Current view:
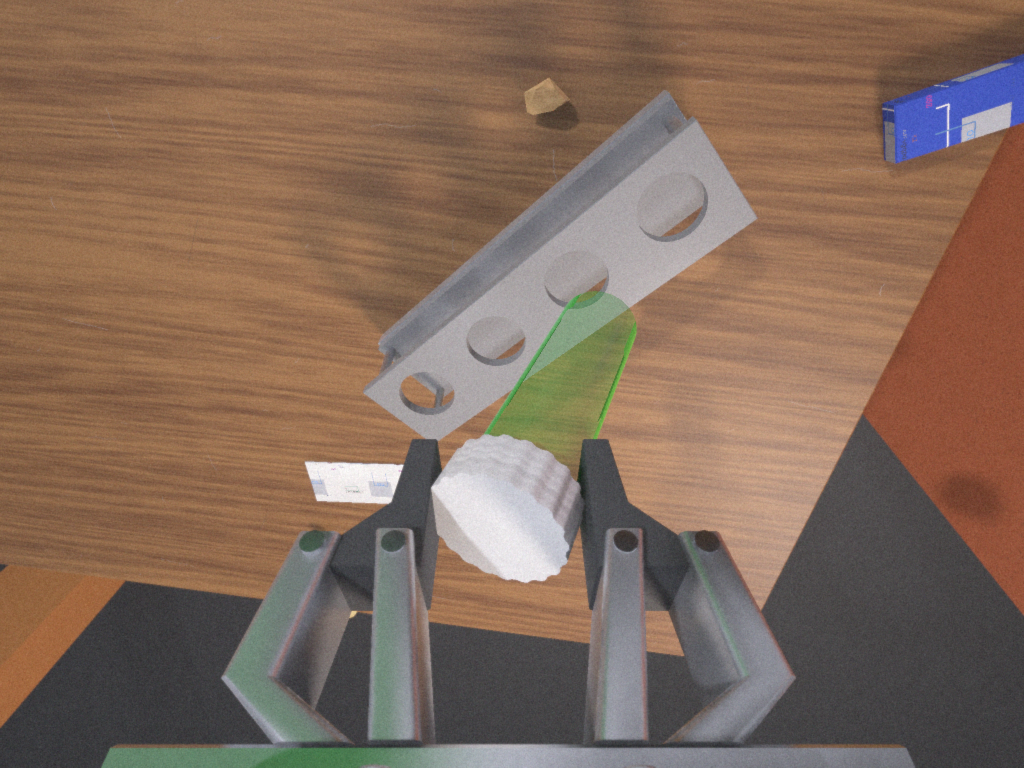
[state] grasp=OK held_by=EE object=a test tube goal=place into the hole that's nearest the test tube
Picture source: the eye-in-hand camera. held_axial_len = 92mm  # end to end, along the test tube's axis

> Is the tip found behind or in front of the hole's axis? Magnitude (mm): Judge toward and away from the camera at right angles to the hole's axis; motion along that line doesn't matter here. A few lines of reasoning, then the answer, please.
Tip at (598, 324), hole at (576, 280)
Gap along the axis ≈ 65.4 mm
Pushed straight in, it lands at (579, 245)
Its miss has a component of 33.4 px toward the viewer
Scale that way ≈ 2.05 px/mm
Offset = 33.4 / 2.05 = 16.3 mm
Answer: 16.3 mm in front

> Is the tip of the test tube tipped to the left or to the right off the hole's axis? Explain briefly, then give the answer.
Tip at (598, 324)
50 mm back along its center line: (554, 412)
If it were straight, that would be at (622, 424)
The difference has a component of 63.2 px to the left
At about 3.76 px/mm, that's 63.2 / 3.76 = 16.8 mm
Its back end leans asin(16.8 / 50) = 20° that way, so its tip points to the right
Answer: right

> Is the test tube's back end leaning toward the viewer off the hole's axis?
yes

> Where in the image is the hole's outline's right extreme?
(608, 272)

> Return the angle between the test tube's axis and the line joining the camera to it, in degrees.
31

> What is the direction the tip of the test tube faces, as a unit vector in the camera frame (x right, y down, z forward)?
[0.36, -0.55, 0.76]

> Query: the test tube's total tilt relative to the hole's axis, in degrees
21
